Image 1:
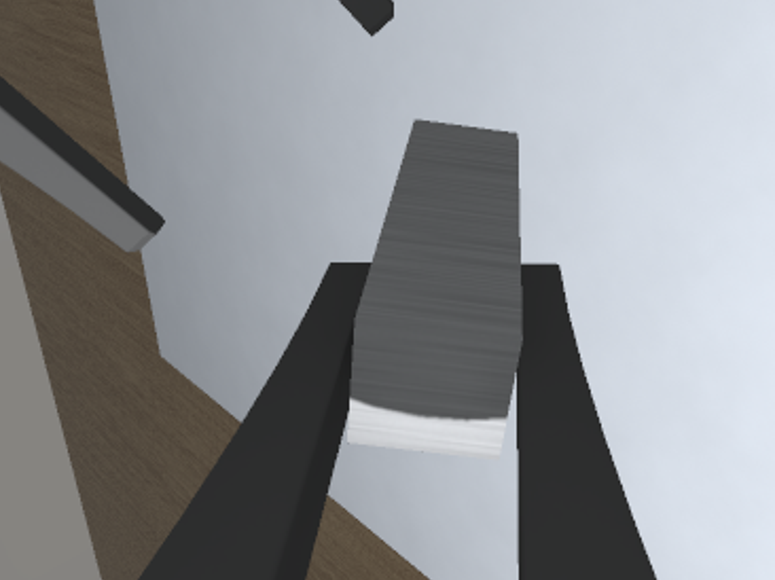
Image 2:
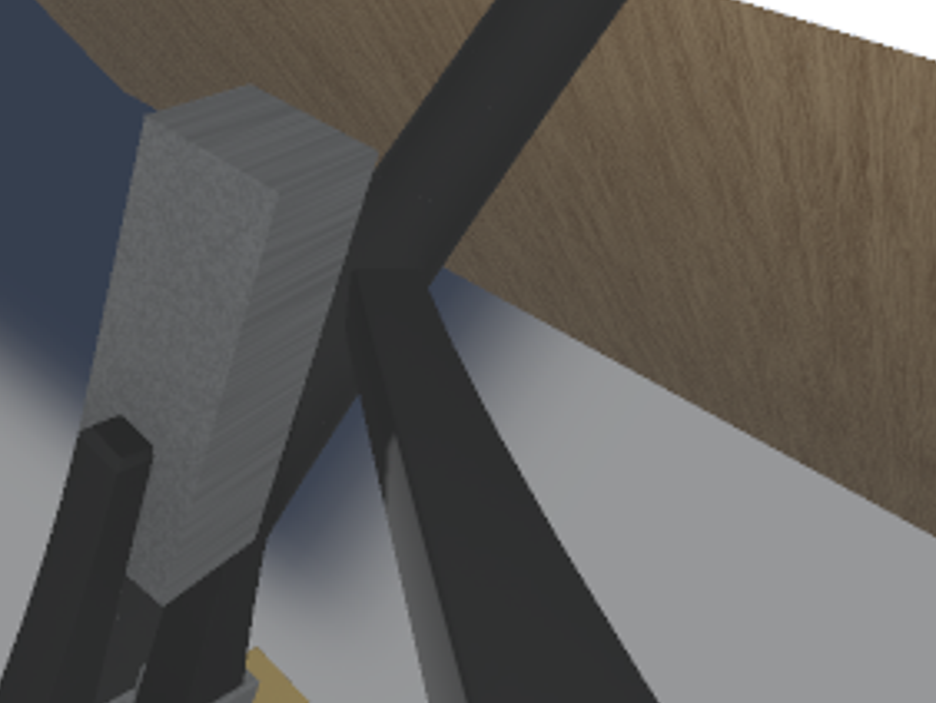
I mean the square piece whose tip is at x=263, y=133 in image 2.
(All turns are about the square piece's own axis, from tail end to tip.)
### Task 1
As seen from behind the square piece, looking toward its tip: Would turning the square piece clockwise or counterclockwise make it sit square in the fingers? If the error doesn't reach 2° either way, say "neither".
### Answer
counterclockwise

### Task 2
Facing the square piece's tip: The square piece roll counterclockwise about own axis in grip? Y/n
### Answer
yes
